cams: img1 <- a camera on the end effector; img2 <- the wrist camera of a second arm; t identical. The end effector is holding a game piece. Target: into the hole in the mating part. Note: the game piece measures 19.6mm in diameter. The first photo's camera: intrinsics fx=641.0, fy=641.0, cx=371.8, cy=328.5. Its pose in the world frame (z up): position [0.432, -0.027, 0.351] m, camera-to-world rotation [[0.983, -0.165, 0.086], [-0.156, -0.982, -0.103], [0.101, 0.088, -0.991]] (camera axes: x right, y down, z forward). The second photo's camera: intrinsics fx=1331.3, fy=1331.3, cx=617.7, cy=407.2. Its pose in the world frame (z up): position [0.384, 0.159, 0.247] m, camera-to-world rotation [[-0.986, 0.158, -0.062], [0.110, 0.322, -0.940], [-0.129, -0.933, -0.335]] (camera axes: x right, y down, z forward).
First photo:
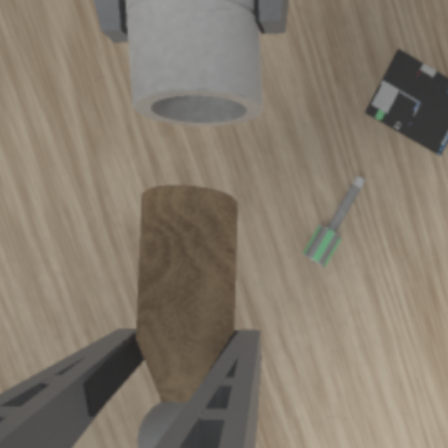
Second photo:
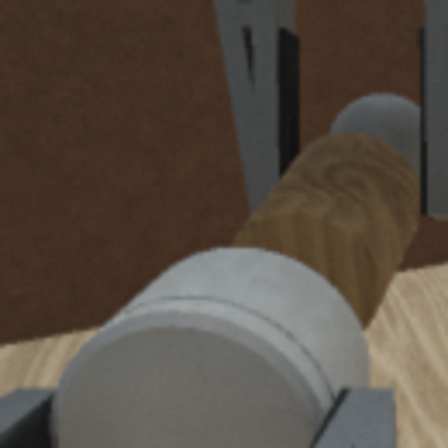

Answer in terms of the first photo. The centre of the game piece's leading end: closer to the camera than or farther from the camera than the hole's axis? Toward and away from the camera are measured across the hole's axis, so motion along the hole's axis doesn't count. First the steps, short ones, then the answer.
The first photo: leading end at x=190, y=198, hole at x=199, y=110
The second photo: leading end at x=302, y=282, hole at x=251, y=363
Let g be the gap along the axis, d the offset away from the first photo's camera, and s the offset to the right in the first photo
s ≈ -2.9 mm
In the first photo it looks 17.7 mm out along the axis: 0.96 g + 0.27 d = 17.7
In the second photo it looks -0.8 mm across the axis (right is positive): 0.82 d - 0.57 s = -0.8
Solving: g = 19.3 mm, d = -3.0 mm
Answer: closer
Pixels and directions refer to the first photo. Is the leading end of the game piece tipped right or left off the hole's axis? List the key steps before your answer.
Leading end at x=190, y=198
30 mm back along its center line: x=186, y=340
If it were straight, that would be at x=199, y=340
The difference has a component of 12.8 px left
At about 4.94 px/mm, that's 12.8 / 4.94 = 2.6 mm
Its tail end leans asin(2.6 / 30) = 5° that way, so its leading end points right
Answer: right
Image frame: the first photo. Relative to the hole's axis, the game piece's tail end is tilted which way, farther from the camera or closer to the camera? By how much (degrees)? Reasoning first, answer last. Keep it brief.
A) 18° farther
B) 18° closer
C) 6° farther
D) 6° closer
If it were straight, the game piece would be seen about 81° from end-on
It's seen about 75° from end-on
Its tail end leans 81 - 75 = 6° closer to the camera, so its leading end points farther from the camera
Answer: D
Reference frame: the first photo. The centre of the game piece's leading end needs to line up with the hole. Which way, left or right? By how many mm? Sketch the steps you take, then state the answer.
Leading end at x=190, y=198, hole at x=199, y=110
Gap along the axis ≈ 19.2 mm
Pushed straight in, it lands at x=185, y=105
Its miss has a component of 14.0 px left
Scale that way ≈ 4.89 px/mm
Offset = 14.0 / 4.89 = 2.9 mm
Answer: 2.9 mm right
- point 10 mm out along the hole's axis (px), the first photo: x=202, y=157
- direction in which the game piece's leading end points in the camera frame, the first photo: [0.01, -1.00, 0.08]
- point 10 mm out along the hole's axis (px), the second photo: x=272, y=334
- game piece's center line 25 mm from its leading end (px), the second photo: x=348, y=209
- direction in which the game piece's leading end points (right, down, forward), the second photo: [-0.05, 0.50, -0.87]
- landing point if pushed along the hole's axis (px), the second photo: x=265, y=332
